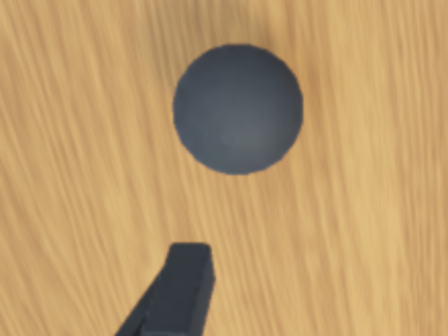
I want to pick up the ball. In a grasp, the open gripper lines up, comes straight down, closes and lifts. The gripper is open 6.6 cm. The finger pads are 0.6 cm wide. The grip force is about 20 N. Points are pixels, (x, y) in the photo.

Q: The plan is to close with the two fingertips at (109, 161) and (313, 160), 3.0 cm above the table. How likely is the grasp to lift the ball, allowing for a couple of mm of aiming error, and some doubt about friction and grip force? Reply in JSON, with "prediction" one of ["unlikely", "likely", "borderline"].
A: {"prediction": "unlikely"}
